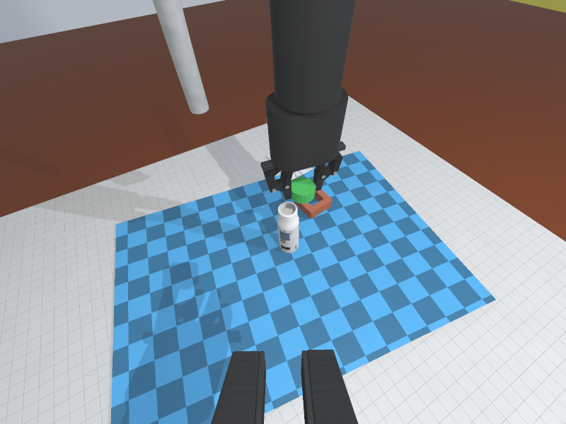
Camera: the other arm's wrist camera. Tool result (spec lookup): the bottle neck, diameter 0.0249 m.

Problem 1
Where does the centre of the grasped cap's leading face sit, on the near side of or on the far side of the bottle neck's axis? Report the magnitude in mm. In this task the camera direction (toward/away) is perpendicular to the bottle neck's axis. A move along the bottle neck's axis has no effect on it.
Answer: 6 mm to the far side
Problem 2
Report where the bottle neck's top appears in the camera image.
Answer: [287, 208]
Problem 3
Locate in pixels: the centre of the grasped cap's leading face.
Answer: [301, 194]
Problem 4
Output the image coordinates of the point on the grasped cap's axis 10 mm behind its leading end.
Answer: [302, 188]
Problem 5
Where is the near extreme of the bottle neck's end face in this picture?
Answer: [287, 216]
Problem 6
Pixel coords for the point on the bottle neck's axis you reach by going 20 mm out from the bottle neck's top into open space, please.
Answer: [287, 198]
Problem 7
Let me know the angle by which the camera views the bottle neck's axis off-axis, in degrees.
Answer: 38
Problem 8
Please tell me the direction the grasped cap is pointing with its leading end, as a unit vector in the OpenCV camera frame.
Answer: [-0.01, 0.63, 0.78]
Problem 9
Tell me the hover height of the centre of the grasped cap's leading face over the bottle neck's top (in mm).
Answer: 21
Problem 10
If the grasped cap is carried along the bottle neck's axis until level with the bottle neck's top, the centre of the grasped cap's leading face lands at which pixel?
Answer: [301, 204]
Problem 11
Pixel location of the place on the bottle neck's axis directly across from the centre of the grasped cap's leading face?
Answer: [287, 198]
